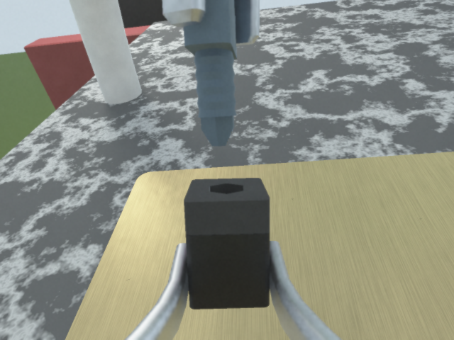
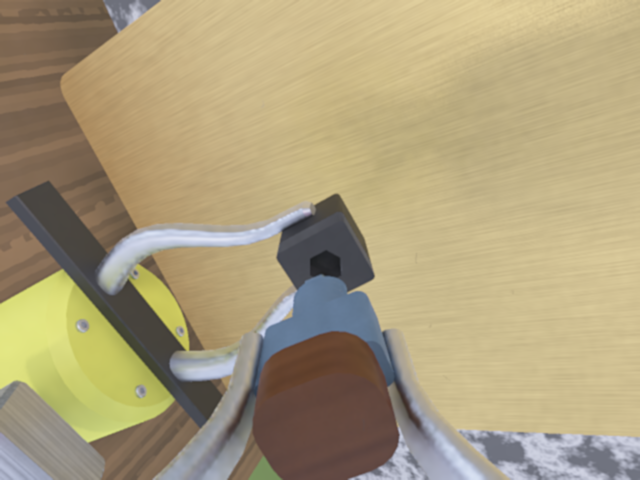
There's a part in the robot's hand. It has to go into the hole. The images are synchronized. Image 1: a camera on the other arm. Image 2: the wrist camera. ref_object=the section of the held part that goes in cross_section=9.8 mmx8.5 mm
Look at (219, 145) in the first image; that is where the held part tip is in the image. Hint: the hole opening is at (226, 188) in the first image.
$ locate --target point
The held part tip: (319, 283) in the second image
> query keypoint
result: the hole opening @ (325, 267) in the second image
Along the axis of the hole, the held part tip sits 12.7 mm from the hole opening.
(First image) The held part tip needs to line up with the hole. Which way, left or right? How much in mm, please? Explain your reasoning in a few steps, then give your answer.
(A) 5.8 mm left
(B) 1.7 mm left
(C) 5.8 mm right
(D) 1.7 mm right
Tip at (219, 145), hole at (226, 188)
Gap along the axis ≈ 12.7 mm
Pushed straight in, it lands at (220, 189)
Its miss has a component of 6.0 px left
Scale that way ≈ 3.5 px/mm
Offset = 6.0 / 3.5 = 1.7 mm
So: D

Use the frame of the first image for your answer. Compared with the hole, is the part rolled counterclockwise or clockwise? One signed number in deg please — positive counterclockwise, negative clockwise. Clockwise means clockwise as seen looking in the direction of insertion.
-6

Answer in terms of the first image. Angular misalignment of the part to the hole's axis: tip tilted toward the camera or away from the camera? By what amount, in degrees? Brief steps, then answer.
If it were straight, the part would be seen about 82° from end-on
It's seen about 84° from end-on
Its rear end leans 84 - 82 = 2° away from the camera, so its tip points toward the camera
So: Toward, 2°

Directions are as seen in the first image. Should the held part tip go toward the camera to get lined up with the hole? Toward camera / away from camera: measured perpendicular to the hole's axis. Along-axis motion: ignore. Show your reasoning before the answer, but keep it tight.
The first image: tip at (219, 145), hole at (226, 188)
The second image: tip at (319, 283), hole at (325, 267)
Let g be the gap along the axis, d the offset away from the first image's camera, and s the offset to the right in the first image
s ≈ -1.7 mm
In the first image it looks 11.8 mm out along the axis: 0.96 g + 0.27 d = 11.8
In the second image it looks -2.0 mm across the axis (right is positive): 0.89 d + 0.46 s = -2.0
Solving: g = 12.7 mm, d = -1.4 mm
So: No

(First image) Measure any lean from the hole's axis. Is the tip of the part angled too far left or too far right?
Too far right
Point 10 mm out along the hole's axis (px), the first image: (225, 154)
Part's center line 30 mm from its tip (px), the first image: (212, 29)
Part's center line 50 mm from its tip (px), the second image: (325, 404)
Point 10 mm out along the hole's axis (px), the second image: (326, 281)
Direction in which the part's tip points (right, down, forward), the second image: [-0.02, -0.33, 0.95]
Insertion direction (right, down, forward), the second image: [-0.01, -0.37, 0.93]
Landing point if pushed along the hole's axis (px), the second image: (319, 264)
